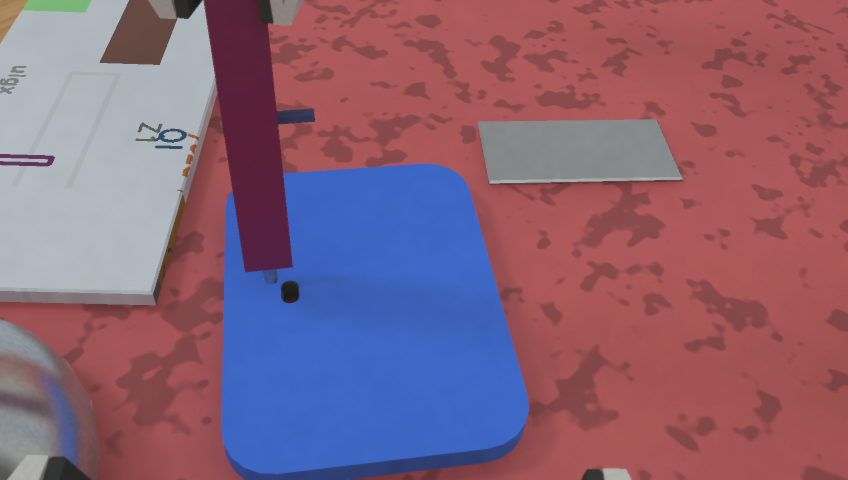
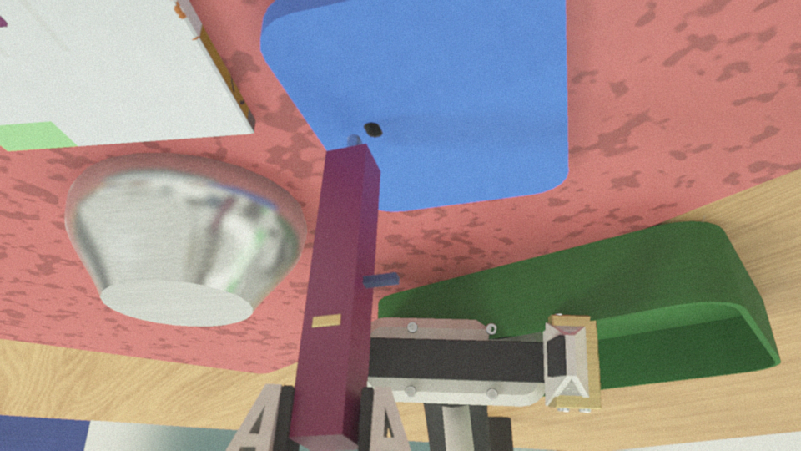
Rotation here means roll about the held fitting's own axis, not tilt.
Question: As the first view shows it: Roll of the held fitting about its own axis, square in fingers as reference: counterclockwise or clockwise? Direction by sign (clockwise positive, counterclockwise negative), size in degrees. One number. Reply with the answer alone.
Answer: -16
